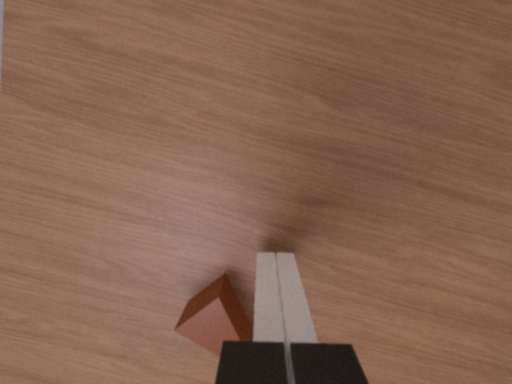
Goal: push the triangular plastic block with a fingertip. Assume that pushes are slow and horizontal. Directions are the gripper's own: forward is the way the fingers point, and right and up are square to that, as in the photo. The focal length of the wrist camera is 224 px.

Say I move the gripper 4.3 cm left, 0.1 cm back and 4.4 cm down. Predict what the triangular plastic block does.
It slides, and turns counterclockwise by about 50° (seen from above).
